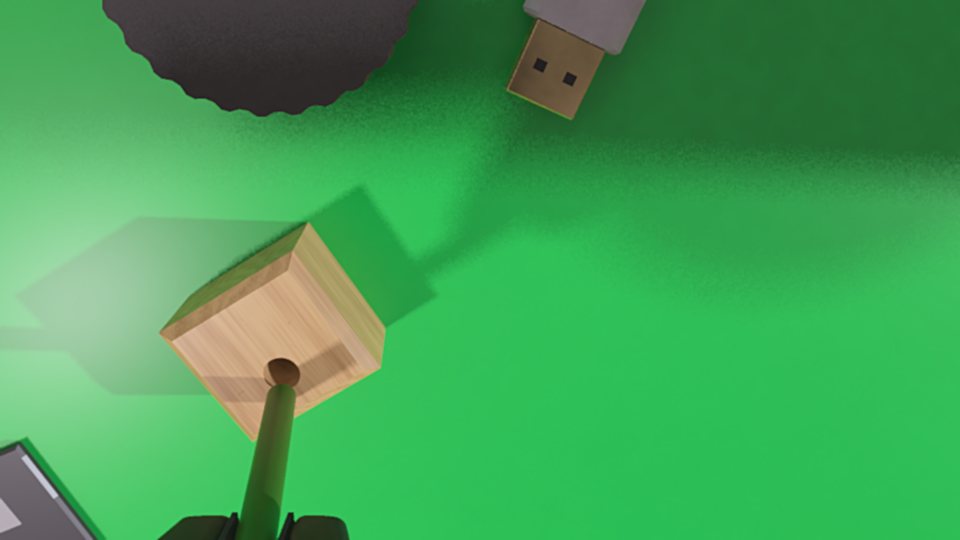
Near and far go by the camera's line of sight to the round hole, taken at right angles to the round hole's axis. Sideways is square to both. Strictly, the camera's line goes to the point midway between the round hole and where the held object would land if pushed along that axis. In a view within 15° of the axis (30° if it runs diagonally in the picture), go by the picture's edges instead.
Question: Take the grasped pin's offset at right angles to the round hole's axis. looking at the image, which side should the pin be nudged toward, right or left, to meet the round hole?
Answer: left
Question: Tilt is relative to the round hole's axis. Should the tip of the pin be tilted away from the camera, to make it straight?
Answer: No
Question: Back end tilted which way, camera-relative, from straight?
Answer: Toward the camera.
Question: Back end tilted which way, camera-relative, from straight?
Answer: Toward the camera.
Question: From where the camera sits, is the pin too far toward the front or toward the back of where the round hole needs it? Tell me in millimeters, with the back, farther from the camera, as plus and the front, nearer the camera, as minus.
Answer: +3 mm
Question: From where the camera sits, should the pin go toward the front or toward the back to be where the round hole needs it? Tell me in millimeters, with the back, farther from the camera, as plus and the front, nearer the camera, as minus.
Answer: -3 mm
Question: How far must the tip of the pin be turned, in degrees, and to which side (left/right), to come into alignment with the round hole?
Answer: 5 degrees, right
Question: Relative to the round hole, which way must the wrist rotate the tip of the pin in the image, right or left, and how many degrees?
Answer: Right, 5 degrees
